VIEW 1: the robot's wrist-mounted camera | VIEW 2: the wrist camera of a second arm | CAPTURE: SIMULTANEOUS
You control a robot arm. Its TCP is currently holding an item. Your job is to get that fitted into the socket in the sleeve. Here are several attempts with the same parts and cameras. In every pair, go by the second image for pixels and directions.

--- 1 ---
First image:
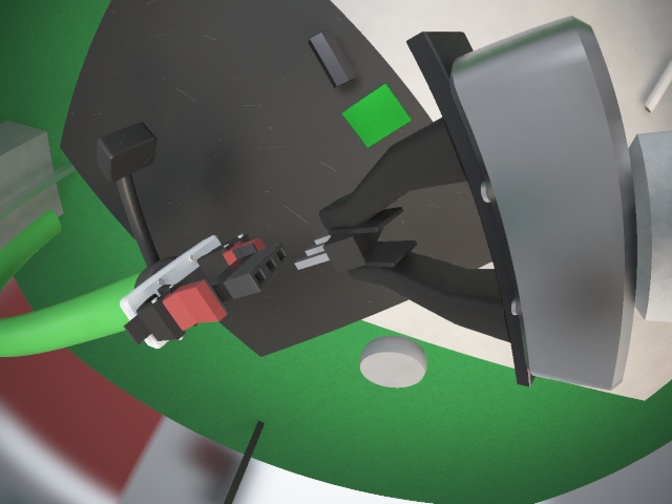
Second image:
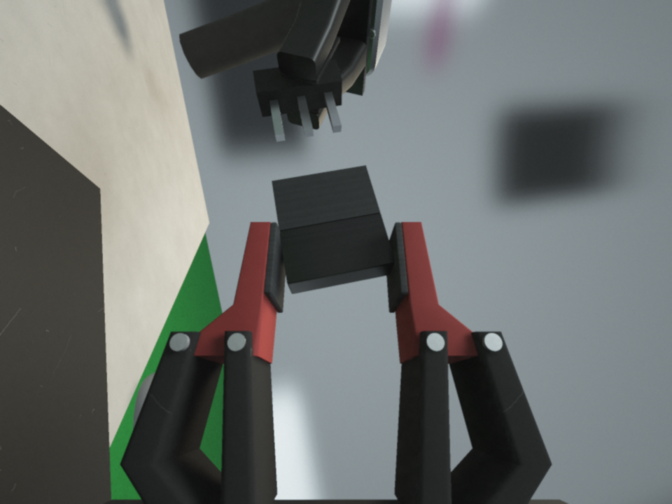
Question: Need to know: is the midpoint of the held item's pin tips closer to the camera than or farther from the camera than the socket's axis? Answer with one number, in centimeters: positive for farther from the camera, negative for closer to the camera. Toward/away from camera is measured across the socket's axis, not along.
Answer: 0.00

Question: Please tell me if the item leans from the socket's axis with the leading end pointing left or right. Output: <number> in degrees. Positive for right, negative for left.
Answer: 0

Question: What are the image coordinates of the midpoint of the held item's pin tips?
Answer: [308, 133]

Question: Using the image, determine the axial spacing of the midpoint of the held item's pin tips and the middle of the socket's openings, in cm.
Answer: 2.50 cm

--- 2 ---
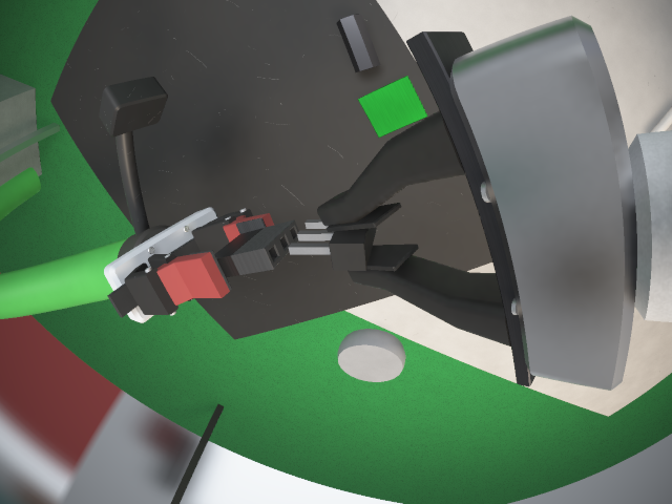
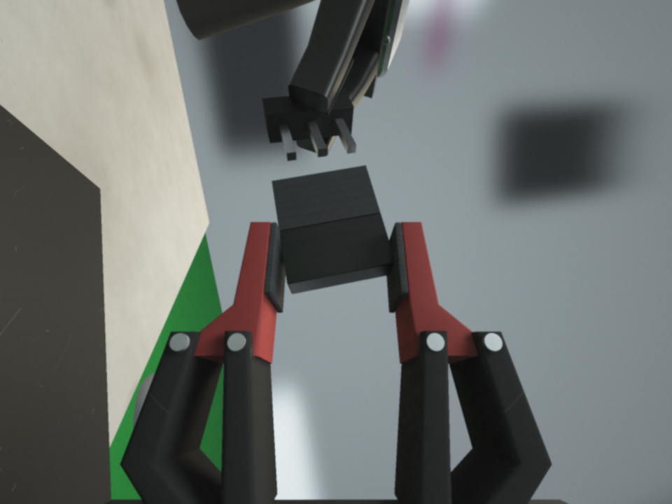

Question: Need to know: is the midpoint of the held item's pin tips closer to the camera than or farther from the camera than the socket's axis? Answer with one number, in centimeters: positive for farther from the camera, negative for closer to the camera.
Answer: -0.26

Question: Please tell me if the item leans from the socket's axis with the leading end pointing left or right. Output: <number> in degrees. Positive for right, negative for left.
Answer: 5

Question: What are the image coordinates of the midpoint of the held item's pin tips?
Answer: [322, 152]

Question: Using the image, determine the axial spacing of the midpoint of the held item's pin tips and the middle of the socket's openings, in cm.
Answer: 1.11 cm

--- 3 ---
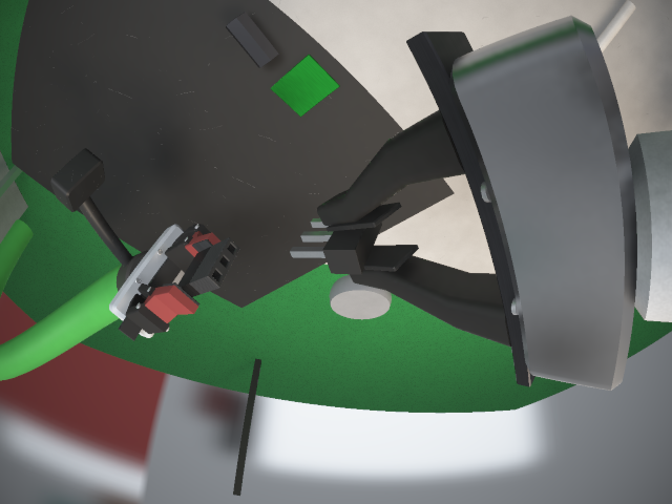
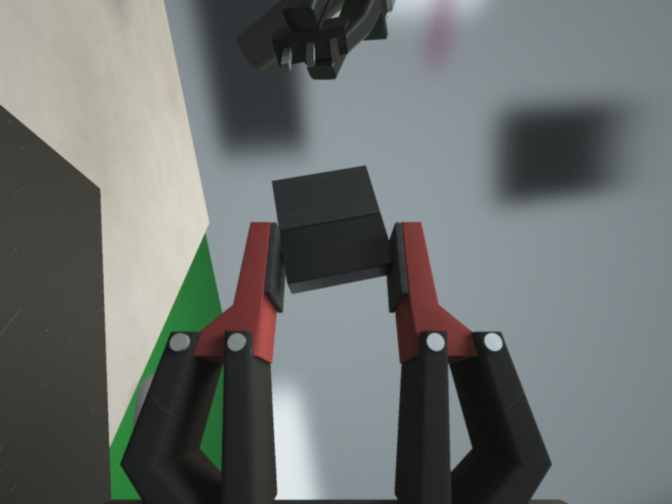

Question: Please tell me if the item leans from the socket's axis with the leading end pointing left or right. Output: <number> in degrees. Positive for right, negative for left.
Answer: -7

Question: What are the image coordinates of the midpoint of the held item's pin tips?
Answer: [310, 63]

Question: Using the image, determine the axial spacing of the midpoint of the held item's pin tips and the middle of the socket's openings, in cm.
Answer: 6.73 cm

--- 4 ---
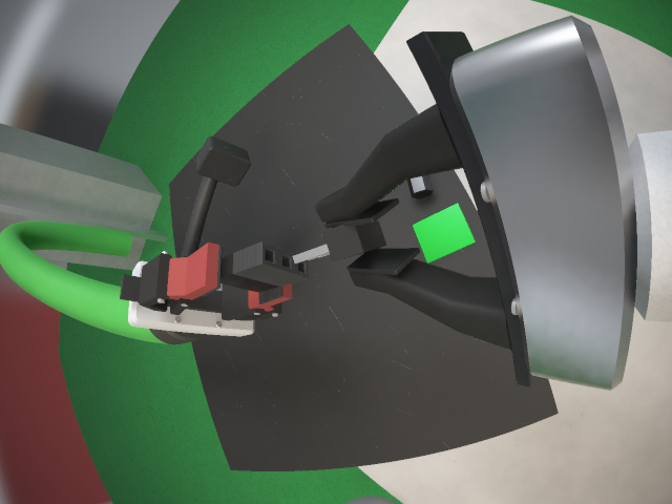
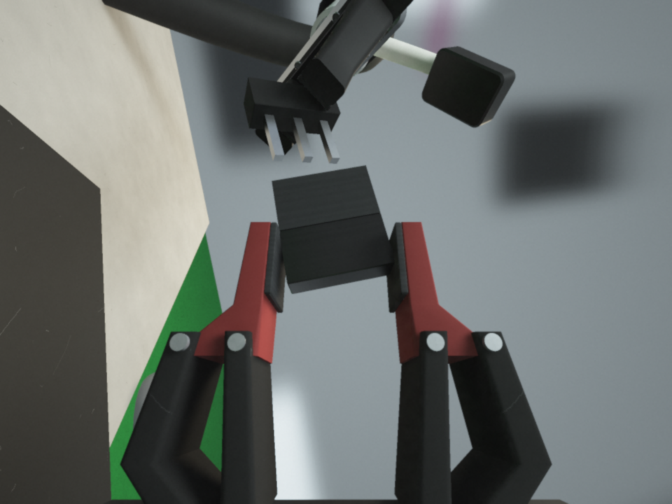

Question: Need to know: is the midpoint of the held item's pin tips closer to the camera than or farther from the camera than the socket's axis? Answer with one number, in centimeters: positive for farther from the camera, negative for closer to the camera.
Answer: -0.03

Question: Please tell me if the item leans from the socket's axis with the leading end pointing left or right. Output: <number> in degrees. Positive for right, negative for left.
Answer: 4

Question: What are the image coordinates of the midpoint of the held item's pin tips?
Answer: [307, 159]

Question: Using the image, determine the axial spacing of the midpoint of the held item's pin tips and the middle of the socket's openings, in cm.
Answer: 1.14 cm

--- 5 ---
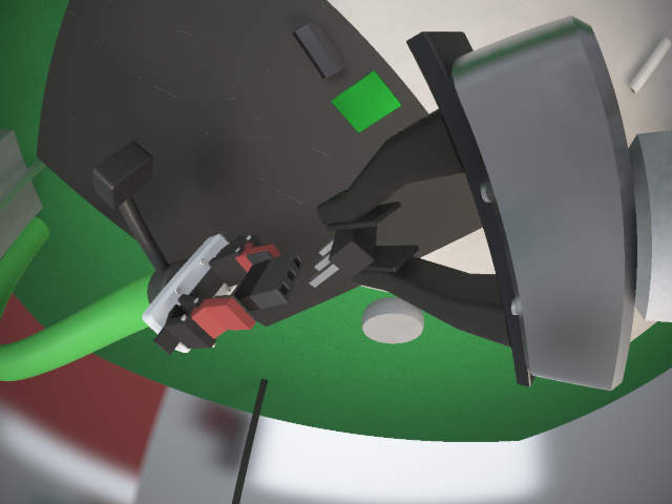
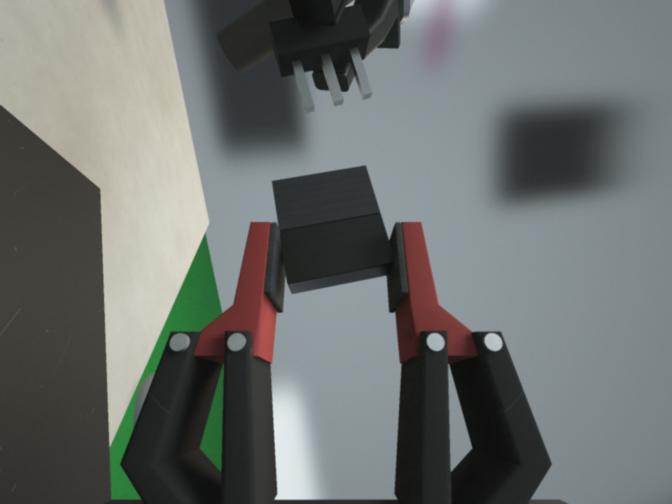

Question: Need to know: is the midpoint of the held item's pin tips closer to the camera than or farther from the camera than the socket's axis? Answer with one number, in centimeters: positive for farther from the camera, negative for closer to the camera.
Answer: -0.68

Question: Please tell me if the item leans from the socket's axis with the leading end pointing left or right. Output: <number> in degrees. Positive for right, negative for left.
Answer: 3

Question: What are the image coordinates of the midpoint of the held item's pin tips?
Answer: [339, 102]

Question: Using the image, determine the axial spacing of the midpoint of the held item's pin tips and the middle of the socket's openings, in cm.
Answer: 2.93 cm

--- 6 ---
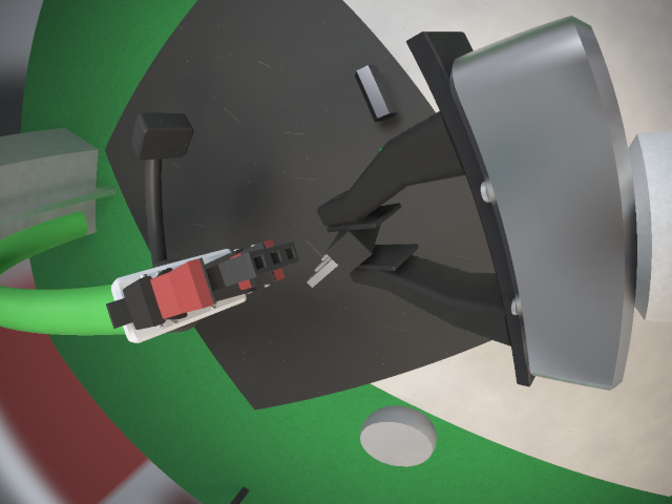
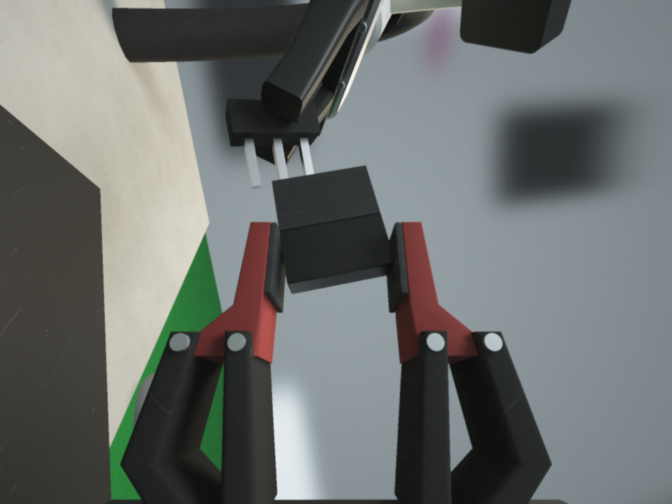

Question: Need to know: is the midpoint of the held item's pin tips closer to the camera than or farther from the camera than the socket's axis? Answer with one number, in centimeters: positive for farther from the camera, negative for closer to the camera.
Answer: 1.24

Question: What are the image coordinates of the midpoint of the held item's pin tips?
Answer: [284, 185]

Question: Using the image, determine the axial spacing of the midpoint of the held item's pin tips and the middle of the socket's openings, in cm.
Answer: 1.07 cm
